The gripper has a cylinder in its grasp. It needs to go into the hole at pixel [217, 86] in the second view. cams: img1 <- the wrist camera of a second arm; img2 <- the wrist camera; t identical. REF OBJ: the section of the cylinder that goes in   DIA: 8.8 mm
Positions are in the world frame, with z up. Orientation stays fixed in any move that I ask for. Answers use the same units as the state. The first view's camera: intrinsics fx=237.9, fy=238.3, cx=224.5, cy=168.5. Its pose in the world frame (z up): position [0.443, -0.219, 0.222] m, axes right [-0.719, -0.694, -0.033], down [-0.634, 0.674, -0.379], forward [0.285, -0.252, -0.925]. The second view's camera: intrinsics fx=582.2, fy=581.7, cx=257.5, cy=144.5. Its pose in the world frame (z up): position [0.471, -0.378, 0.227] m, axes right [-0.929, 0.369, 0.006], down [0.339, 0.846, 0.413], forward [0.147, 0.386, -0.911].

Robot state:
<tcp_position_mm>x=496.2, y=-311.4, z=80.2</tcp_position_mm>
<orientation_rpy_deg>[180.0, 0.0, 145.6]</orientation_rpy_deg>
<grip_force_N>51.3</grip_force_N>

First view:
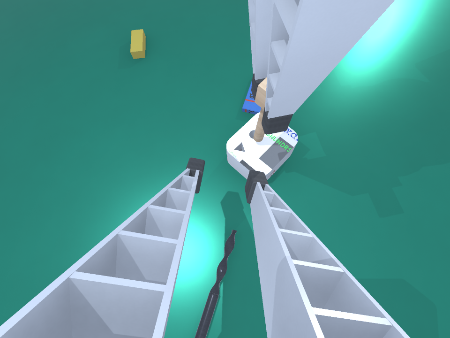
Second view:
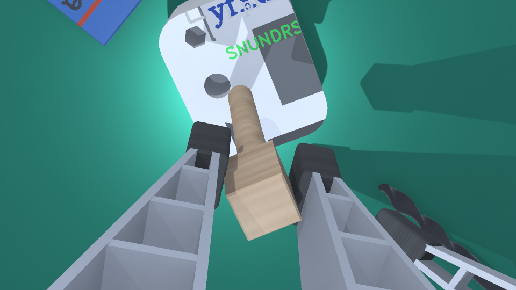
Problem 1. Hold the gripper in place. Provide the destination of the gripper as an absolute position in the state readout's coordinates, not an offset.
x=496.2, y=-311.4, z=80.2
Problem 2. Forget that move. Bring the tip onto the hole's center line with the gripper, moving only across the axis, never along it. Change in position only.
x=7.5, y=-4.2, z=0.0
